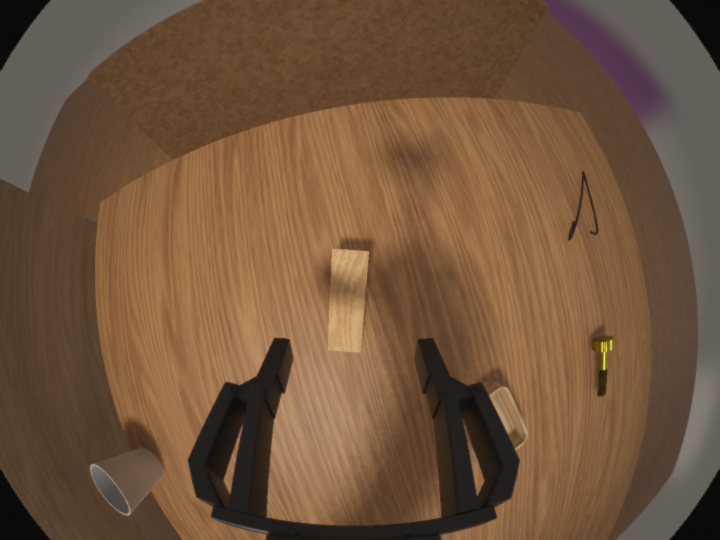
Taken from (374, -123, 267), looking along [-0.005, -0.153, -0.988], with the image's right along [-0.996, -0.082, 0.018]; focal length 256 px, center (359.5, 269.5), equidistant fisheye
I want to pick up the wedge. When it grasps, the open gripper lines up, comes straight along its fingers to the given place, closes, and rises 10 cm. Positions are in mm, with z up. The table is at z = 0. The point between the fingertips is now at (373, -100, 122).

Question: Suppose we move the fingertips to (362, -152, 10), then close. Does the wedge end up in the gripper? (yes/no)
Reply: no

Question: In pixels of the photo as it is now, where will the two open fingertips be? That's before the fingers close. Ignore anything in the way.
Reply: (333, 281) and (403, 281)

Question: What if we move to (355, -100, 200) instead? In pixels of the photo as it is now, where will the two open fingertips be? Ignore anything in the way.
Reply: (286, 397) and (523, 382)

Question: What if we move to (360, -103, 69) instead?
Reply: (325, 336) and (416, 335)

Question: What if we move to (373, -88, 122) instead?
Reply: (290, 367) and (413, 368)

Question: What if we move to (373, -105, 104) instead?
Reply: (299, 336) and (409, 336)
